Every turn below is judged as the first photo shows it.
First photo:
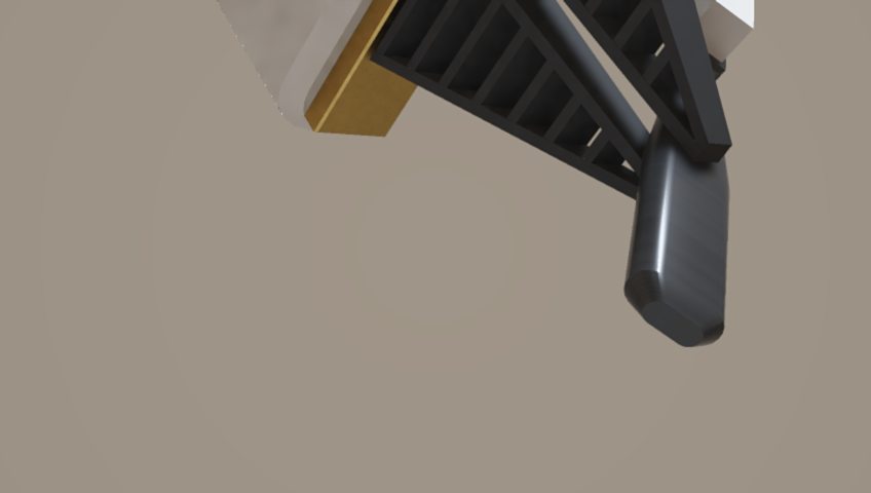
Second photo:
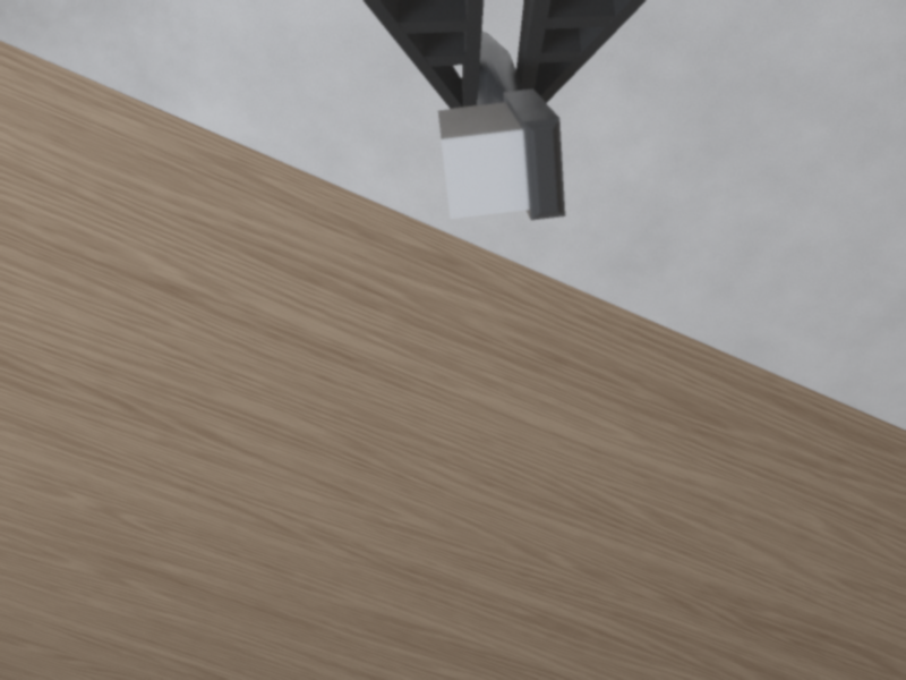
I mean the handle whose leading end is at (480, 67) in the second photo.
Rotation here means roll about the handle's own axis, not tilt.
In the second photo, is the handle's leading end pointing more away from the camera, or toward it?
away
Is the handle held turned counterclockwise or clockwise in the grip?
clockwise
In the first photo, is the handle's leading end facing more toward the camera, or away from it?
toward
